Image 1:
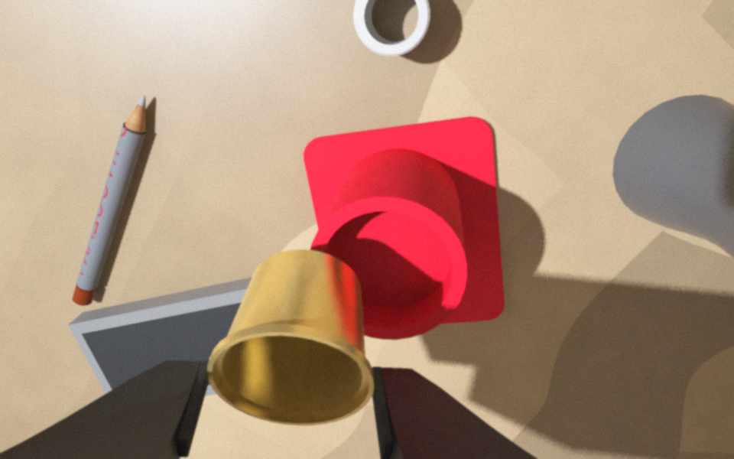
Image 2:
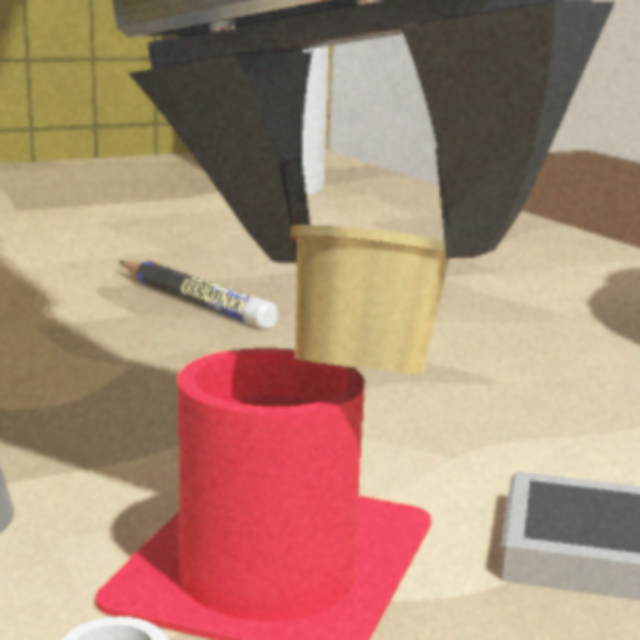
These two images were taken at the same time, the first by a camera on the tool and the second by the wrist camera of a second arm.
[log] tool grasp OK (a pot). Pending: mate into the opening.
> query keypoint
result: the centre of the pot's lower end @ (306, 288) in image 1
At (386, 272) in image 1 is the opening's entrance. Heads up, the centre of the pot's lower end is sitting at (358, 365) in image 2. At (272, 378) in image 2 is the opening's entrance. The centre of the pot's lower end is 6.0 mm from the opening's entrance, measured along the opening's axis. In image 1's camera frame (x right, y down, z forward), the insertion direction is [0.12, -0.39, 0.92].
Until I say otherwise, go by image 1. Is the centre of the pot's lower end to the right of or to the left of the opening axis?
left

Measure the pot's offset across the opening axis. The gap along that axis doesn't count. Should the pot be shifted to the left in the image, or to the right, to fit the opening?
It should be shifted to the right.

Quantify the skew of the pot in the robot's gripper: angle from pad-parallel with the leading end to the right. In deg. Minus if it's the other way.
5

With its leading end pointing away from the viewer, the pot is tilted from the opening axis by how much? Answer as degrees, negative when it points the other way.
-17

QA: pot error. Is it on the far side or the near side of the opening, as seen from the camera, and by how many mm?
Far side, 8 mm

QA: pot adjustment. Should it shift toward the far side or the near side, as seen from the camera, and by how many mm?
Near side, 8 mm

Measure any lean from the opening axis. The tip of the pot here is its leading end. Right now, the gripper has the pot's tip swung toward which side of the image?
Left
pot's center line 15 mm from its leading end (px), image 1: (298, 338)
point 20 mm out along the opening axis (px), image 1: (378, 314)
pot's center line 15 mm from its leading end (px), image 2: (367, 294)
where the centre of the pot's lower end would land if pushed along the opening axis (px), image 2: (357, 392)
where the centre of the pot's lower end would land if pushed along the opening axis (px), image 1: (312, 277)

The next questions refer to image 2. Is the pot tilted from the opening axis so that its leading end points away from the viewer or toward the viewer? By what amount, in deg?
19° toward

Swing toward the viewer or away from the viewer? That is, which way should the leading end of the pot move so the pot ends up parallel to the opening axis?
away
